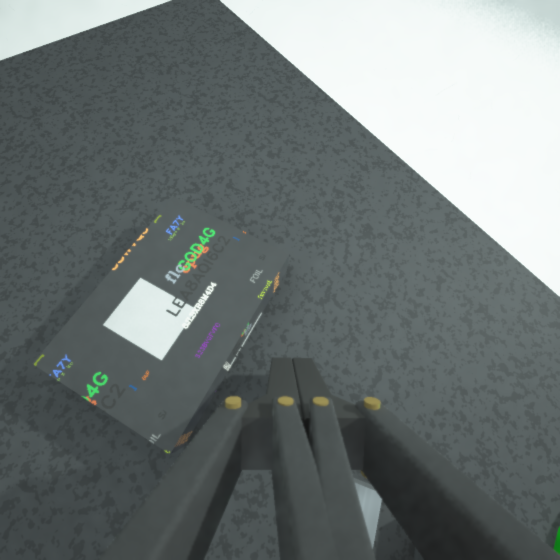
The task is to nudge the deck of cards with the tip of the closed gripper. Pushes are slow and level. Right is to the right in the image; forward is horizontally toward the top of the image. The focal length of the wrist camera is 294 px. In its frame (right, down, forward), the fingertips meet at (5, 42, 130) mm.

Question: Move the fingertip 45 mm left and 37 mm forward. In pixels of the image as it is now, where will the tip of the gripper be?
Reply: (198, 293)

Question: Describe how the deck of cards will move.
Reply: It slides, and turns counterclockwise by about 25° (seen from above).
